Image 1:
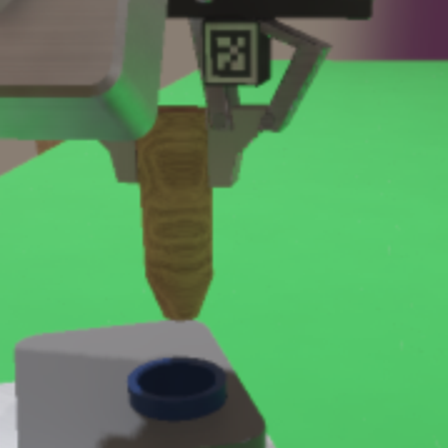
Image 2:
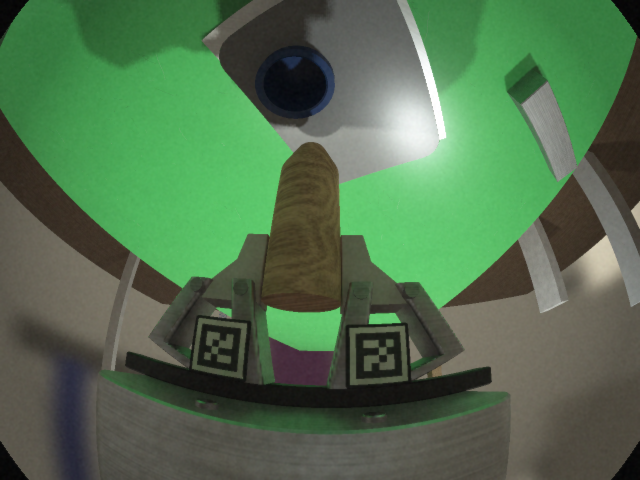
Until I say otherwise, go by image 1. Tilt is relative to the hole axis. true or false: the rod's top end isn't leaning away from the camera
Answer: false
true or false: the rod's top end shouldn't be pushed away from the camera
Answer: true
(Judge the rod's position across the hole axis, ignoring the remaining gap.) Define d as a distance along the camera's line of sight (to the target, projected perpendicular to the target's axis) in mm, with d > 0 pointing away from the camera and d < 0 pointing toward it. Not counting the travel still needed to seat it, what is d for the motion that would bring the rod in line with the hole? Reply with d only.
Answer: -30.0
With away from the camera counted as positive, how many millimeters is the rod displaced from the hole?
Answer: 30.0 mm
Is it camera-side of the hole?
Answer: No.
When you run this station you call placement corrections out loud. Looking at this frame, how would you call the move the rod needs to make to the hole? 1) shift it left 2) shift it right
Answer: 1
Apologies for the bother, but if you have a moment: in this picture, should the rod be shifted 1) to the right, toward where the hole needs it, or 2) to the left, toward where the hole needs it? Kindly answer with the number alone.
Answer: 2
